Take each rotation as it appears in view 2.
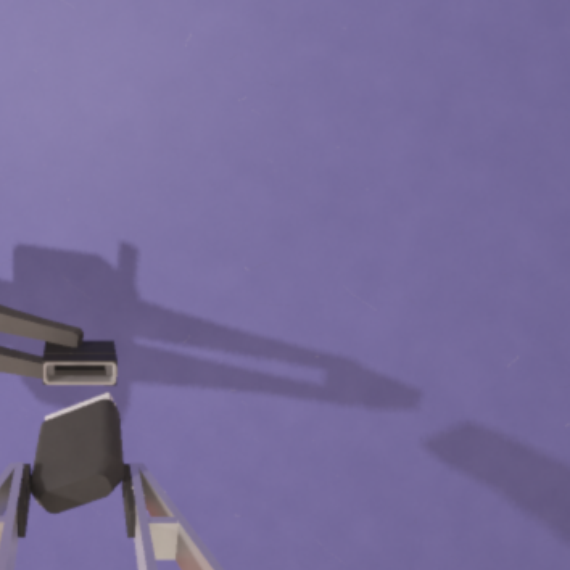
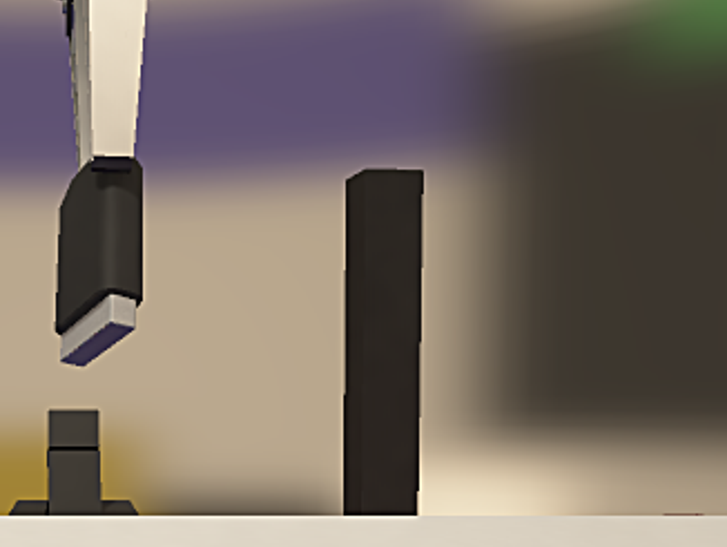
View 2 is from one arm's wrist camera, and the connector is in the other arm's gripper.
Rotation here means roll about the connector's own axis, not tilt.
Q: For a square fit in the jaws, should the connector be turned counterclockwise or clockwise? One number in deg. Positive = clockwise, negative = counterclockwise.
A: -24
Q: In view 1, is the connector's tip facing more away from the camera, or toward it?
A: away
